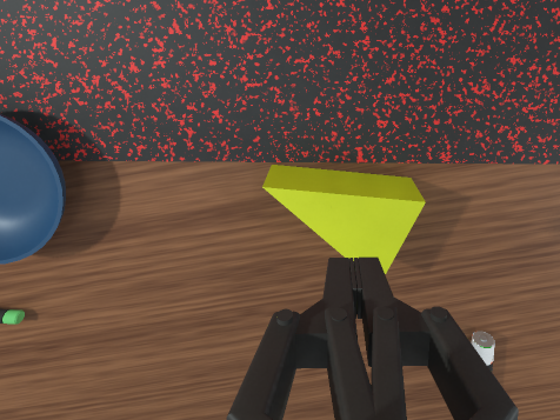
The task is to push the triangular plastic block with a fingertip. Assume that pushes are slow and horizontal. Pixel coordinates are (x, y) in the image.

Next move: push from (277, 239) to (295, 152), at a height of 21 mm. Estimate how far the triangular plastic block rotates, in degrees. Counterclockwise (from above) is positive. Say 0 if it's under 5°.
-34
